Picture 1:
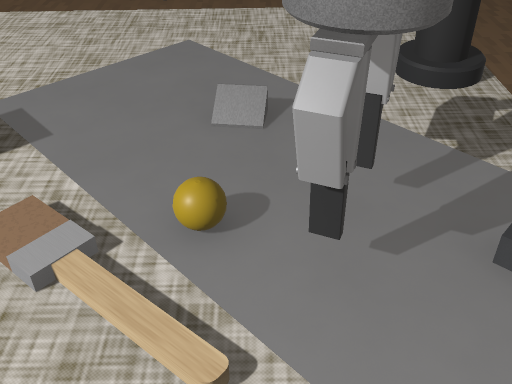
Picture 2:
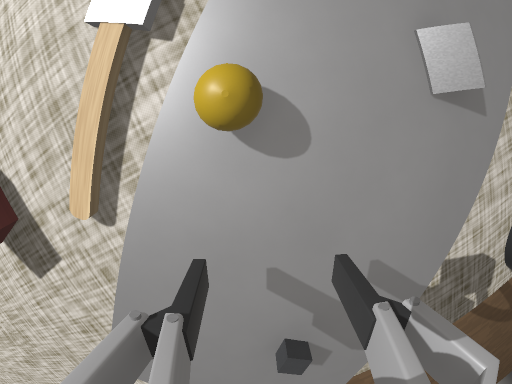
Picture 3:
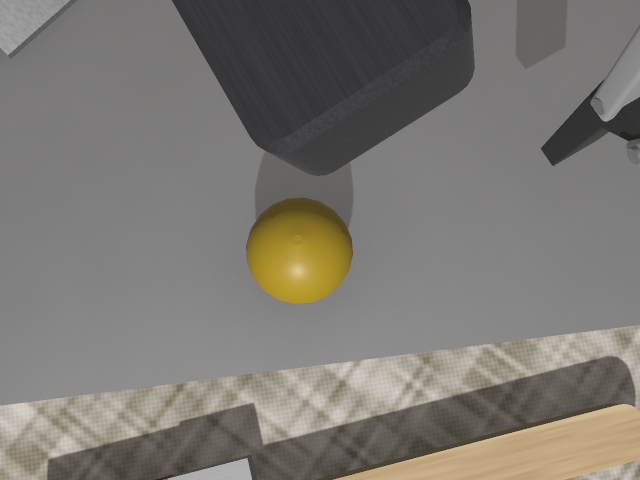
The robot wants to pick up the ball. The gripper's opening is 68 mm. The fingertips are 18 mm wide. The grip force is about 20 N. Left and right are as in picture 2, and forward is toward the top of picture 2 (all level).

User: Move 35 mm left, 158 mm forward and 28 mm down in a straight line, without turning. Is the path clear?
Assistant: No.
